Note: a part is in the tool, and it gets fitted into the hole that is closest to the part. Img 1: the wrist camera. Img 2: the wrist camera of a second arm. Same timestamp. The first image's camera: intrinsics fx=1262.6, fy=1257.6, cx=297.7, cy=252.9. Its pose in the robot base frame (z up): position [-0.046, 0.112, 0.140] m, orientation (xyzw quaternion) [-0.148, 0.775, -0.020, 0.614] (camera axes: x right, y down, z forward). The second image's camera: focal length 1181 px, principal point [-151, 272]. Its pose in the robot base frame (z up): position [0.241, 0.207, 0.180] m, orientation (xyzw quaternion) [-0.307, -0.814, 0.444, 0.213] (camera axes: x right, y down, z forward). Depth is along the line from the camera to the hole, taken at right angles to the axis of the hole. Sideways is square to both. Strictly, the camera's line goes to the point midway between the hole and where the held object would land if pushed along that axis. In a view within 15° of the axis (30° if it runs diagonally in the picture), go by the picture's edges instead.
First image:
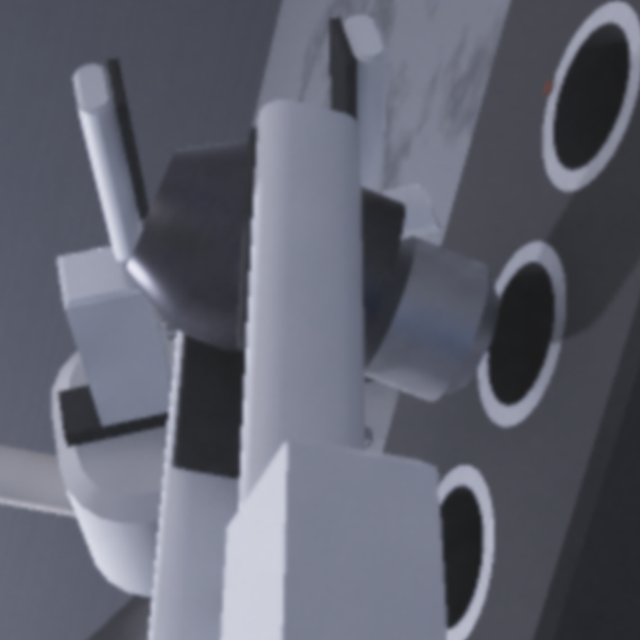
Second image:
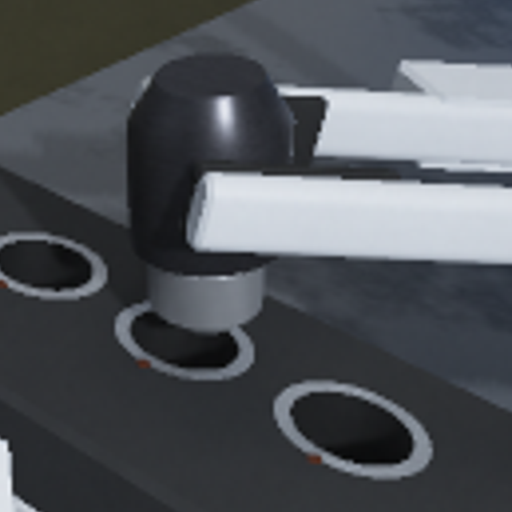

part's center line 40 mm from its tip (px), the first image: [151, 211]
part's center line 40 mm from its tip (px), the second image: [209, 75]
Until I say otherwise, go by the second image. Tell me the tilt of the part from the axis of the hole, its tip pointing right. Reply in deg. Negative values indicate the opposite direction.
+11
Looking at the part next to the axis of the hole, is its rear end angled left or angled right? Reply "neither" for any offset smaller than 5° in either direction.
left
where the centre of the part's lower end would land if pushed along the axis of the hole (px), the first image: [519, 349]
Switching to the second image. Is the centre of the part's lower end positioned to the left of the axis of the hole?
no
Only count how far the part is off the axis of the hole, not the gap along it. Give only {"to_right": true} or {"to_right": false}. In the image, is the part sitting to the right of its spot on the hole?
{"to_right": true}
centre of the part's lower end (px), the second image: [204, 311]
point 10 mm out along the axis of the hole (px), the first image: [440, 316]
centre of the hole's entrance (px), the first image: [519, 333]
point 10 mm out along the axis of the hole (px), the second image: [198, 285]
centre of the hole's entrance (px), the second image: [184, 338]
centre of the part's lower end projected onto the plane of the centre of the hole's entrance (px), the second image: [197, 340]
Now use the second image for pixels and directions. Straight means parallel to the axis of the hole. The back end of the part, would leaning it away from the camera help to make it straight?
Yes
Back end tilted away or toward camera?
toward
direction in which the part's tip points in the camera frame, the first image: [0.92, 0.37, 0.10]
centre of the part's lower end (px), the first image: [476, 340]
